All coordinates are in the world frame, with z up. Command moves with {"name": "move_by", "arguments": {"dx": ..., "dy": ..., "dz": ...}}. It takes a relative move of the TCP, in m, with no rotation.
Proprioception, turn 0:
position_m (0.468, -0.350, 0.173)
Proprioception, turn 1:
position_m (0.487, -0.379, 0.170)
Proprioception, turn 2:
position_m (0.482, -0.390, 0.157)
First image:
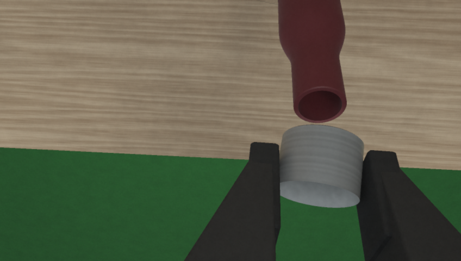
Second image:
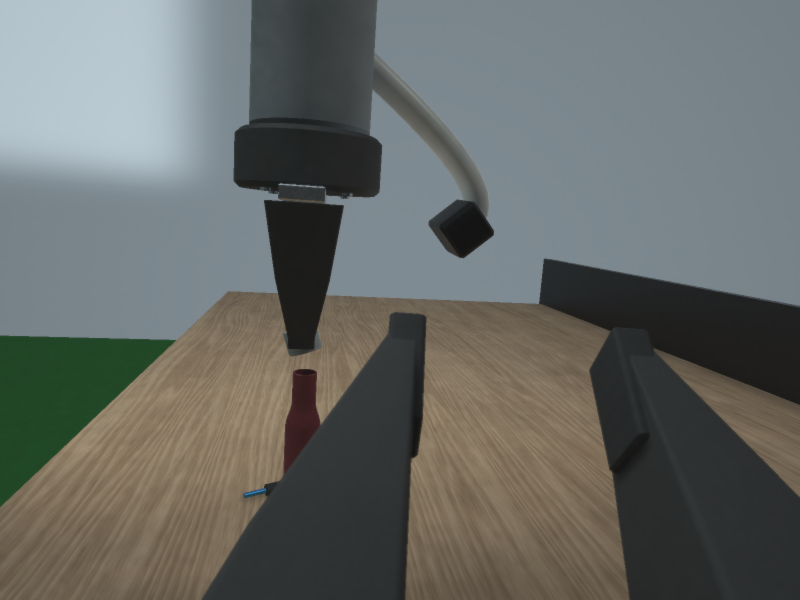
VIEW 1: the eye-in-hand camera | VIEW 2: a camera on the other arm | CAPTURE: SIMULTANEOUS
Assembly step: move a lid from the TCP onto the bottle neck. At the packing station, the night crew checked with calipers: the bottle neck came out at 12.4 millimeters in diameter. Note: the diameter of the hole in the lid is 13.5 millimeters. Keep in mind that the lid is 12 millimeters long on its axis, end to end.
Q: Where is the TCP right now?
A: (0.482, -0.390, 0.157)
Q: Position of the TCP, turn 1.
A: (0.487, -0.379, 0.170)
